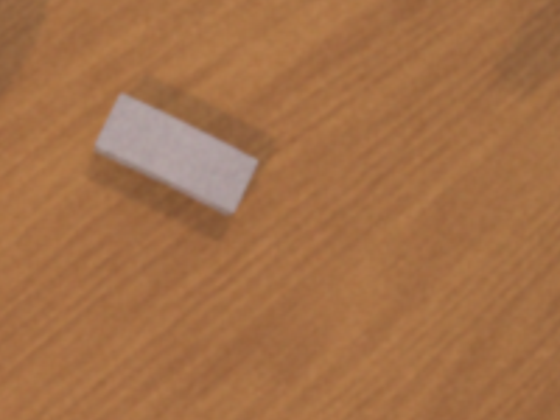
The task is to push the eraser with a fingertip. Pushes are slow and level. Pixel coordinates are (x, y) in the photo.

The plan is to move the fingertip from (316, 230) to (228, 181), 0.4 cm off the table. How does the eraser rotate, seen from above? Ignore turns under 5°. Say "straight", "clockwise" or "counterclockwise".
straight
